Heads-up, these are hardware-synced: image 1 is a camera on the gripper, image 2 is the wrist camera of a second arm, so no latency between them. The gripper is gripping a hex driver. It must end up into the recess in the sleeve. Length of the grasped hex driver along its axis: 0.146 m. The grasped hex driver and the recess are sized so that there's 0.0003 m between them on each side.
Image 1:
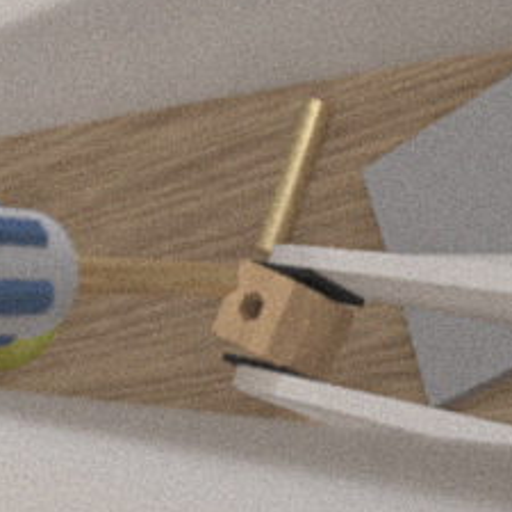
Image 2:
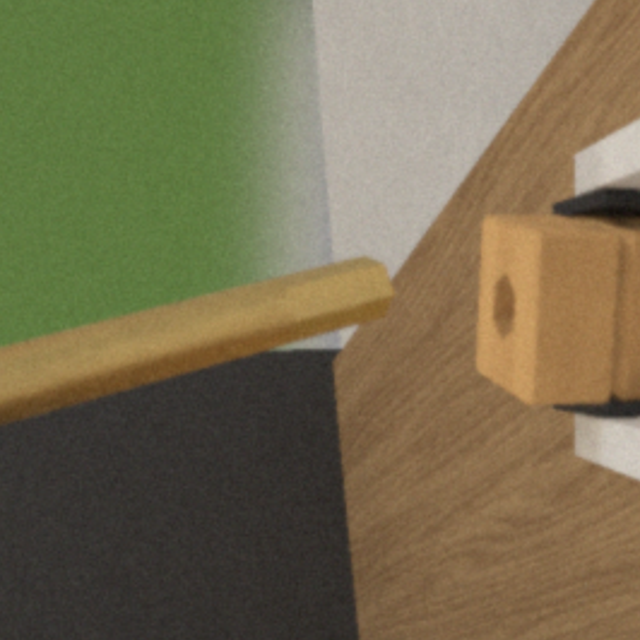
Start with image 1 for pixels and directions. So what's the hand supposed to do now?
Swing the hex driver's rear end 8.9° up in the image and 20.1° farther from the camera, pivoting on its tip. Turn it 21.2° clockwise, as seen from its rear end. Move the hex driver 2.4 mm down in the image and 2.5 mm farther from the camera. Then slide it straight in.
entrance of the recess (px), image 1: (251, 306)
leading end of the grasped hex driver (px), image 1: (227, 280)
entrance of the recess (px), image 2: (503, 306)
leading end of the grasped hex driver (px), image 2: (378, 285)
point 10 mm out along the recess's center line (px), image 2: (394, 307)
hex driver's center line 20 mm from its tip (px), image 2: (165, 341)
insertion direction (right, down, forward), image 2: [0.95, -0.02, 0.32]
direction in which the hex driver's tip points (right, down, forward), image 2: [0.78, -0.23, 0.58]
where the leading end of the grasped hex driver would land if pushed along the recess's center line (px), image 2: (515, 284)
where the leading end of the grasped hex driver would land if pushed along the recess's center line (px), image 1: (265, 299)
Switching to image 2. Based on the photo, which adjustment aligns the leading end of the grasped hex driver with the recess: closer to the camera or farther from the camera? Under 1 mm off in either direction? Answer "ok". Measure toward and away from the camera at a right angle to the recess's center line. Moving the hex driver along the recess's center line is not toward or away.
farther
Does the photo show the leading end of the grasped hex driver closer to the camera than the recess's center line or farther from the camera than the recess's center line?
closer
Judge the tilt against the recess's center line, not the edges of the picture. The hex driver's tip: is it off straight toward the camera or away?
Away, by 18.3°.
